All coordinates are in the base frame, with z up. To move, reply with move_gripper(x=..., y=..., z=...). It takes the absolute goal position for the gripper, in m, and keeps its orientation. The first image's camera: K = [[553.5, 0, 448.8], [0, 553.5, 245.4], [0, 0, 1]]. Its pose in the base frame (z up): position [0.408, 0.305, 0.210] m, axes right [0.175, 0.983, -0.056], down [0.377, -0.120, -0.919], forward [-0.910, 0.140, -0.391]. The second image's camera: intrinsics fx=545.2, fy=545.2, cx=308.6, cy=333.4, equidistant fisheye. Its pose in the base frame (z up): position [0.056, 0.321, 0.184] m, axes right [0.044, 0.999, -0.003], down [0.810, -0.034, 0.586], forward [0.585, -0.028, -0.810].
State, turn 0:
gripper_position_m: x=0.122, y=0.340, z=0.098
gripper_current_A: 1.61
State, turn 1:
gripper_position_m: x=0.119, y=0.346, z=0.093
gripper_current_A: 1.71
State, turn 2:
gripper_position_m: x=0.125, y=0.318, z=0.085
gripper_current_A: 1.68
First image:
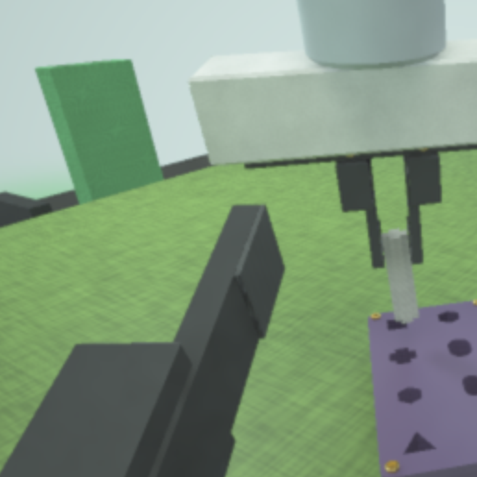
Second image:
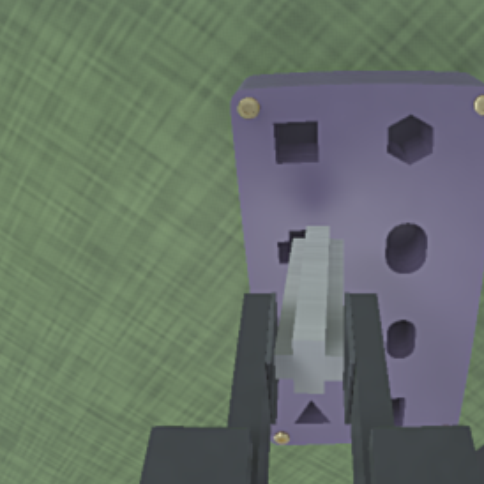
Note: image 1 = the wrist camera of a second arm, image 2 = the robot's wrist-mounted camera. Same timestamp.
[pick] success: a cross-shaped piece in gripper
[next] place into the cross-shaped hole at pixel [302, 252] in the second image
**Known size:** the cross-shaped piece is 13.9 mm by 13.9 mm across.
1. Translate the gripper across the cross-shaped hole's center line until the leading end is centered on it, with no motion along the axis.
move_gripper(x=0.136, y=0.313, z=0.085)

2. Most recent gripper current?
1.68 A

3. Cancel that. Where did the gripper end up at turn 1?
x=0.119, y=0.346, z=0.093
